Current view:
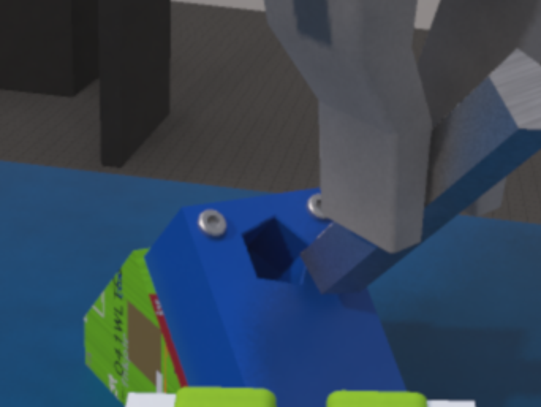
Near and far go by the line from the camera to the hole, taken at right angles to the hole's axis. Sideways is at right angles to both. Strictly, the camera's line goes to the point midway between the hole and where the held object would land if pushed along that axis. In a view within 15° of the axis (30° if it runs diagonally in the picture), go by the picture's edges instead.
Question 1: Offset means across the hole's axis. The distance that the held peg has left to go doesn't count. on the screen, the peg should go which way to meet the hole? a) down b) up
b
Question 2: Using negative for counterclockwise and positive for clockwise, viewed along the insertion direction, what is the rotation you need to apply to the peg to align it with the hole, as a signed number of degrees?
+10.4°
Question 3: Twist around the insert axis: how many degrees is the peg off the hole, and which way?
10.4°, counterclockwise
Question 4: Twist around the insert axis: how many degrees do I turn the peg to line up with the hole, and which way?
10.4°, clockwise
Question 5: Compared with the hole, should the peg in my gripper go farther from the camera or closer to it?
It should go closer to the camera.
